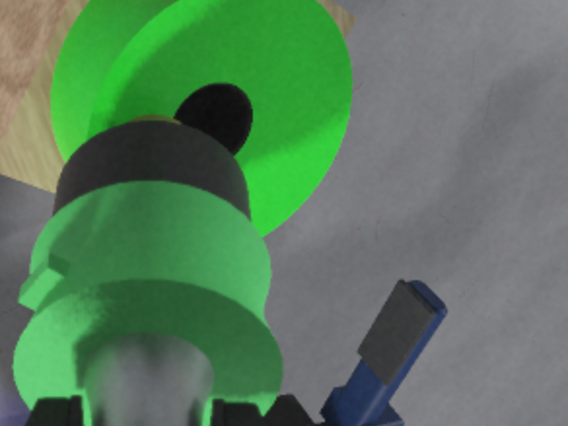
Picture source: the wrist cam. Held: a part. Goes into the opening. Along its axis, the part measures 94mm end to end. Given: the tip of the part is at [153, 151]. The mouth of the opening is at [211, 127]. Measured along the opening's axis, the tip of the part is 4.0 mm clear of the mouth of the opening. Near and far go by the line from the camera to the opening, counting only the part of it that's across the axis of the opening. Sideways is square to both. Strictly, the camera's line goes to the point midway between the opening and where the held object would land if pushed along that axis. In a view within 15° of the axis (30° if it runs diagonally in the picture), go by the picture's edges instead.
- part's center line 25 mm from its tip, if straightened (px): [202, 205]
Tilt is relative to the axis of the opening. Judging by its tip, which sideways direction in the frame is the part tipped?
Right
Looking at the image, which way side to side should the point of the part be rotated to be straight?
Left
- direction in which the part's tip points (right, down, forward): [0.02, -0.73, 0.68]
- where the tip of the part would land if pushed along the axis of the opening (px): [146, 143]
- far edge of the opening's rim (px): [234, 152]
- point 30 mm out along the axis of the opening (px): [276, 189]
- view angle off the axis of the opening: 37°
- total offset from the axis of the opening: 16 mm
